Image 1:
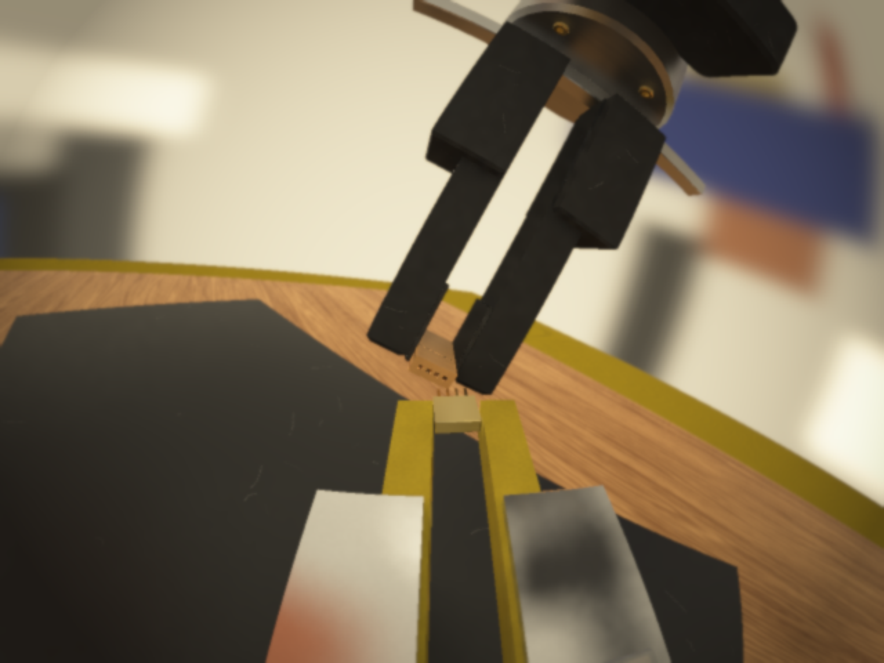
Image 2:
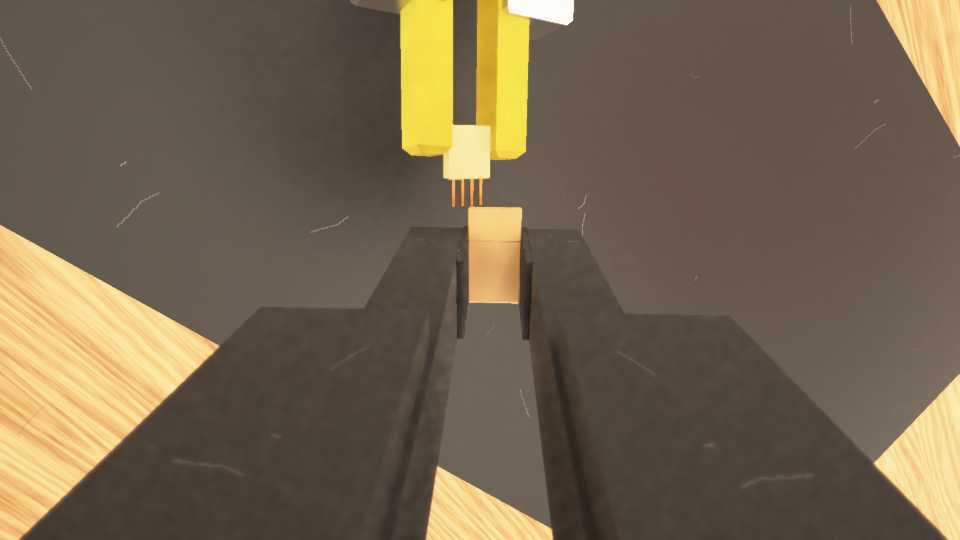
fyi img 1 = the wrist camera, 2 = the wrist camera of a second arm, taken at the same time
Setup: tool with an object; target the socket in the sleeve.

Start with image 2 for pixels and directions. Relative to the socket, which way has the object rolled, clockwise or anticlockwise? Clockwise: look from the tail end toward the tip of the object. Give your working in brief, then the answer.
Across its tip, its midline runs from [451, 206] to [481, 204]
Matched to the socket, that would run from [450, 205] to [483, 206]
So it's rolled about 29° anticlockwise
=> Anticlockwise
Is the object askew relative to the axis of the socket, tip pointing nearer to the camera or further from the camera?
Further
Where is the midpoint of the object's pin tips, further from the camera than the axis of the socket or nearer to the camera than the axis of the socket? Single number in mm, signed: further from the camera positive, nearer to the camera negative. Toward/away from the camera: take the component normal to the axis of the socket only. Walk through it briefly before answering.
Image 2: tip at [466, 205], socket at [495, 208]
Image 1: tip at [451, 389], socket at [432, 372]
Let g be the gap along the axis, d the offset away from image 2's camera, and s the offset to the right in image 2
s ≈ -7.3 mm
In image 2 it looks 0.5 mm out along the axis: 1.0 g + 0.09 d = 0.5
In image 1 it looks 4.9 mm out along the axis: 0.47 g + 0.78 d - 0.4 s = 4.9
Solving: g = 0.3 mm, d = 2.4 mm
=> 2.4
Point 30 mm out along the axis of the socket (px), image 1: [433, 440]
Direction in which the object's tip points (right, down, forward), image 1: [-0.06, -0.31, 0.95]
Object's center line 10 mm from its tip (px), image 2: [466, 165]
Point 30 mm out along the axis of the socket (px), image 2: [497, 80]
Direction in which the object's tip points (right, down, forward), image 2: [-0.02, 0.96, 0.28]
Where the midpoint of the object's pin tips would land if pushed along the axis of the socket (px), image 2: [466, 206]
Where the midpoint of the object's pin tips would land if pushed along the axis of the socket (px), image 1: [451, 389]
